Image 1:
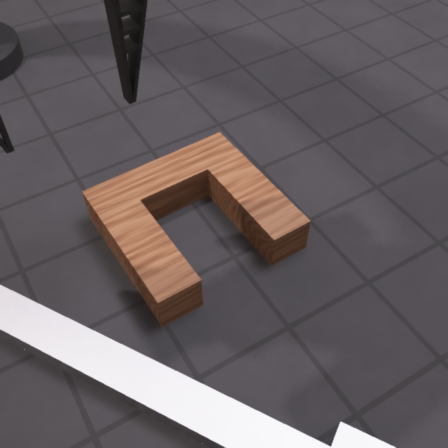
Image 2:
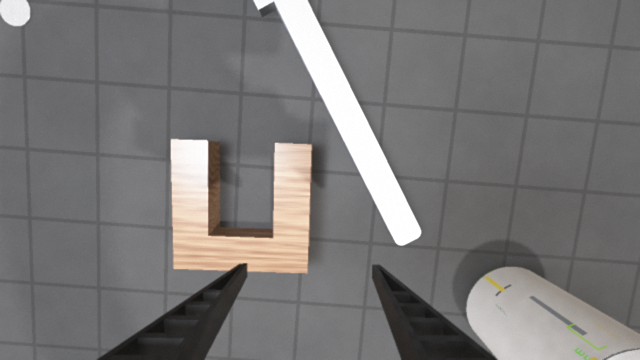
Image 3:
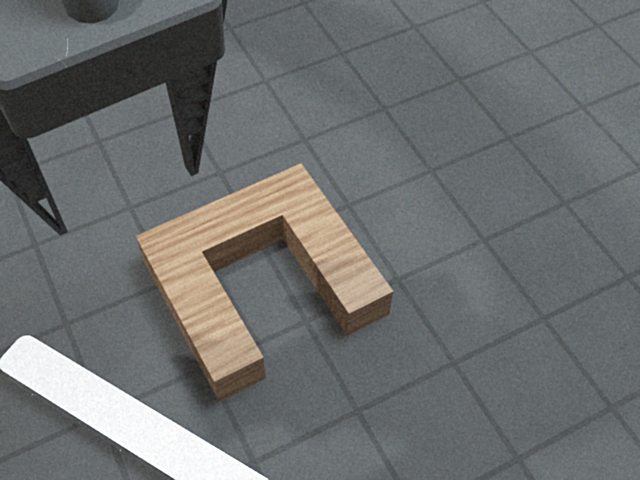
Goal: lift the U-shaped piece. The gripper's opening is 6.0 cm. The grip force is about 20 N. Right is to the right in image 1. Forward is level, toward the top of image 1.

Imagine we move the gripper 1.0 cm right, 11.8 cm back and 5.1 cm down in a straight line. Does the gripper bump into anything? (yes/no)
no
